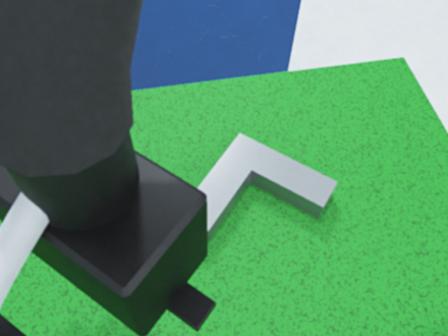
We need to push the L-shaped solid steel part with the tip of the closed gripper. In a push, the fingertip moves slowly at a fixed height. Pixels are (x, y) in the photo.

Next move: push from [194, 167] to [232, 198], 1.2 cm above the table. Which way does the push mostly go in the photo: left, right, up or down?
right

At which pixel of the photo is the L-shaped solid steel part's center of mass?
[251, 184]

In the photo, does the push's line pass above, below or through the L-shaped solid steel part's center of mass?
Below it

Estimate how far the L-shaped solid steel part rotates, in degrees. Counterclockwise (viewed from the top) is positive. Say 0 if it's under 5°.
15
